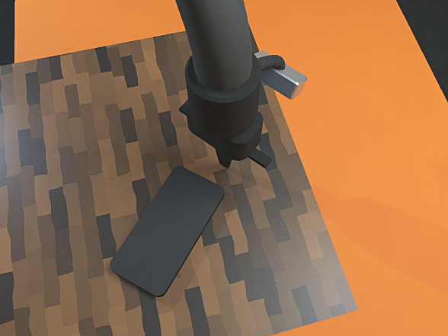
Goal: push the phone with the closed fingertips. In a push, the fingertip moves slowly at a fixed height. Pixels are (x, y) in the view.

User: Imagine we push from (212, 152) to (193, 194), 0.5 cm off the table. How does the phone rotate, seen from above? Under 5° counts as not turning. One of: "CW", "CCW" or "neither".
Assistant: neither
